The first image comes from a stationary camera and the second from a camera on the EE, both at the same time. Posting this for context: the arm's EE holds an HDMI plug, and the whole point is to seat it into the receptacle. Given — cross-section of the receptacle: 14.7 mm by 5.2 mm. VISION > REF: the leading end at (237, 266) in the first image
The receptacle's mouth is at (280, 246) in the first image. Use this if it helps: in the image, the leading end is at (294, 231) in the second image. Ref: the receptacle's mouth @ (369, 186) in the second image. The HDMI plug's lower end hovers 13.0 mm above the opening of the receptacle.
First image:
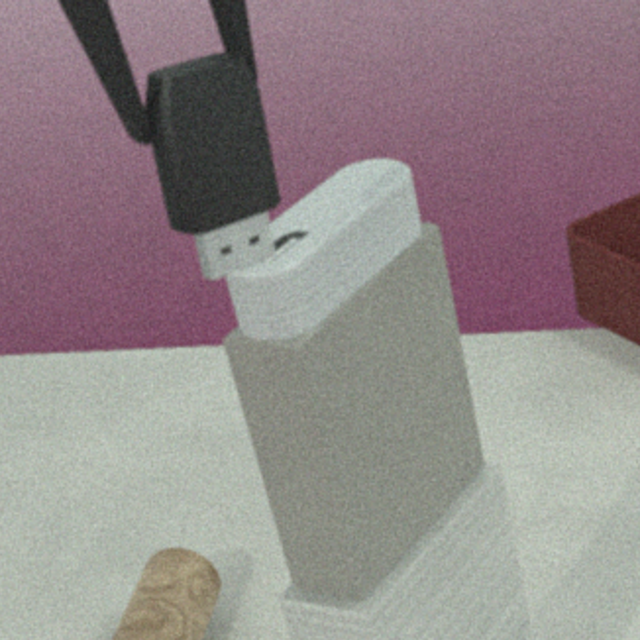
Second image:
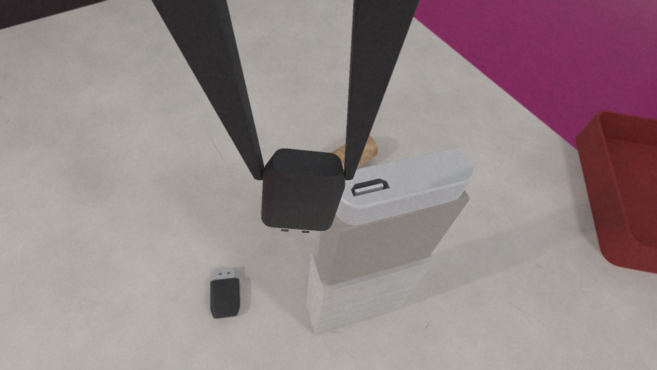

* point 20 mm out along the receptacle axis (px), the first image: (255, 149)
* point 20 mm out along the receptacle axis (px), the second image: (379, 154)
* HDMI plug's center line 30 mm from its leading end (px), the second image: (305, 174)
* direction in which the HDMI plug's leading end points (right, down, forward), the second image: [-0.16, 0.57, 0.81]
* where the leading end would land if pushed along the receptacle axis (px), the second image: (294, 248)
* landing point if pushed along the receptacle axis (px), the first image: (255, 332)
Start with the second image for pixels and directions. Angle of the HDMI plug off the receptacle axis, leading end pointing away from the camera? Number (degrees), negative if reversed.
-2
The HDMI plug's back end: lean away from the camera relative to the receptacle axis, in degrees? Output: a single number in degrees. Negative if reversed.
2
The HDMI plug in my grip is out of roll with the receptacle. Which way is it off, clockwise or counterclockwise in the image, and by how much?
Clockwise, by 18°.
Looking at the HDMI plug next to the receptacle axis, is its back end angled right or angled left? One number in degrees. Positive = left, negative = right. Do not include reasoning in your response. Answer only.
-4
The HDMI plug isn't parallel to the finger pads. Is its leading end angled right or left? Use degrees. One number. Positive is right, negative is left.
-9
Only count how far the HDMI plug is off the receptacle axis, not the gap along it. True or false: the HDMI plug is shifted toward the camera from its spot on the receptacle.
True
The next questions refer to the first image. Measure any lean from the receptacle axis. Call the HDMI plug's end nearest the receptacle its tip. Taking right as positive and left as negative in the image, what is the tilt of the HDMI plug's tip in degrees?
-3°
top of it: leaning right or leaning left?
right
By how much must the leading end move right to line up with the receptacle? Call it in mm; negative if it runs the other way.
8.6
